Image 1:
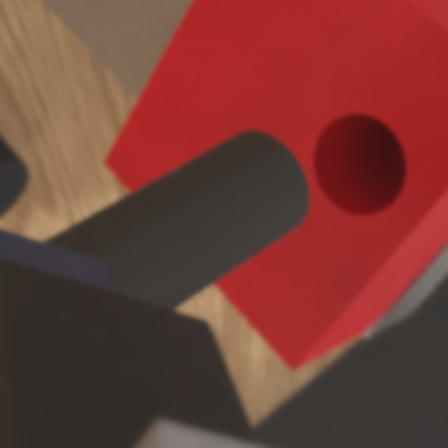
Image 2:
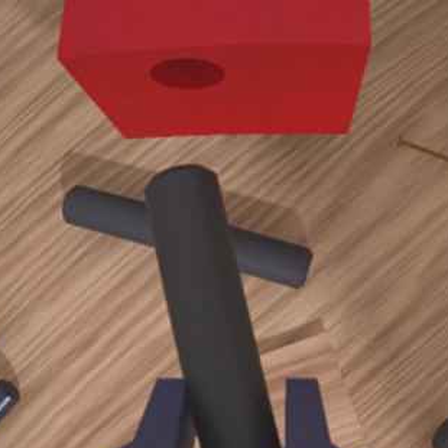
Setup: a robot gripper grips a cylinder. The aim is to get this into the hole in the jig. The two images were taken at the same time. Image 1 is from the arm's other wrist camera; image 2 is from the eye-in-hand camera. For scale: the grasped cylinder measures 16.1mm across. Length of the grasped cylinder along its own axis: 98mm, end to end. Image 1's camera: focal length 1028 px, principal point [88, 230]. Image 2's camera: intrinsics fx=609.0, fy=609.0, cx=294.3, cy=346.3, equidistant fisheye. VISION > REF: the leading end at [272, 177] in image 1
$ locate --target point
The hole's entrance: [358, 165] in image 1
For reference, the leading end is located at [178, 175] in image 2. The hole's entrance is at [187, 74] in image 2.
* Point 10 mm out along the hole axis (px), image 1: [324, 176]
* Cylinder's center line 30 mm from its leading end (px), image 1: [126, 266]
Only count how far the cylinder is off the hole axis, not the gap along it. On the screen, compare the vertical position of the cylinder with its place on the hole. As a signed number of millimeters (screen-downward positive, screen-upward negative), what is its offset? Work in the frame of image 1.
-2.2 mm
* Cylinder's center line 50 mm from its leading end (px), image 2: [231, 408]
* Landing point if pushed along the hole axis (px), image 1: [354, 152]
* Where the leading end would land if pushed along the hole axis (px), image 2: [183, 78]
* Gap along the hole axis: 2.29 cm
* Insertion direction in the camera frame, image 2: [0.00, -1.00, -0.02]
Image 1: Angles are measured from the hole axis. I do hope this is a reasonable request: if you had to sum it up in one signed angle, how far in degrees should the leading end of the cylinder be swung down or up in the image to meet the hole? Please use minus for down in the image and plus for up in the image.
-10.4°
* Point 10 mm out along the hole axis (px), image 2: [185, 116]
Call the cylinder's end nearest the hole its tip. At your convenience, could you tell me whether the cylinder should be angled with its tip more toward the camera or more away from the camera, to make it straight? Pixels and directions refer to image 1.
Away
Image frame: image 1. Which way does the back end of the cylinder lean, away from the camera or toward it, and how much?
Away from the camera, 9.6 degrees.
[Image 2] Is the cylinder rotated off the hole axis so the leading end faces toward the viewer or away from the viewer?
Away
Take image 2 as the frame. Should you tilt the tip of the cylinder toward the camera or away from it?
toward
